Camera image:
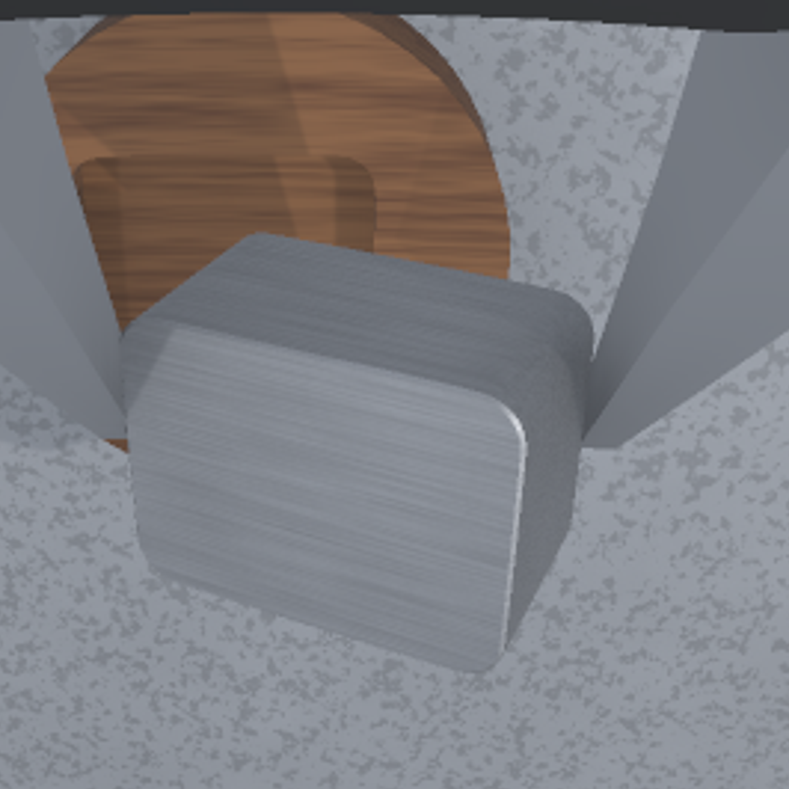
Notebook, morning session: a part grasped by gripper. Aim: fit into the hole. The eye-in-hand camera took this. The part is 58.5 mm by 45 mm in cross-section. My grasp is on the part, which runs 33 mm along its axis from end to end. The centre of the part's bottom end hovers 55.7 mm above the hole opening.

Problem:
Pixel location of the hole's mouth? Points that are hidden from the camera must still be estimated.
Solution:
(222, 266)
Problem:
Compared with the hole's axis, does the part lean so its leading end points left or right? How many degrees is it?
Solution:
right, 24°
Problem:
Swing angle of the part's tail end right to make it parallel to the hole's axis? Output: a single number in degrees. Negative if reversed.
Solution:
24
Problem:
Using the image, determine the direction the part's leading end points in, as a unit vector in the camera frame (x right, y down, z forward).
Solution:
[0.44, -0.50, 0.75]
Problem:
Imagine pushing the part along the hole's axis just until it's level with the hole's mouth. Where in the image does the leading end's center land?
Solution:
(395, 252)
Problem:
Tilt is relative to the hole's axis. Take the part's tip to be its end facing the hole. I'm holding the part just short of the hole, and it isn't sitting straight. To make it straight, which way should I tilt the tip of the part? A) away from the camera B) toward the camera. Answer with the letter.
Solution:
A
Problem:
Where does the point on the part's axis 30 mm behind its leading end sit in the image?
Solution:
(317, 490)
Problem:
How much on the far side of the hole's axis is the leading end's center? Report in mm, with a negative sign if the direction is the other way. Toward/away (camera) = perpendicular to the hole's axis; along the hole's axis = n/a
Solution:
-7.0
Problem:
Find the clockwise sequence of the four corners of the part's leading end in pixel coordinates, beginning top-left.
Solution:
(235, 229), (596, 300), (564, 552), (244, 465)
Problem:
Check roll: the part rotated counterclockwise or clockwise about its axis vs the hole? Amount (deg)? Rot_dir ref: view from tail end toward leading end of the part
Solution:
0°
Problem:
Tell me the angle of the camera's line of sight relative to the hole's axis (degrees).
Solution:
24°
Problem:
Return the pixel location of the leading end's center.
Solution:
(402, 391)
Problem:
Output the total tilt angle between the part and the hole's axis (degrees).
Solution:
24°
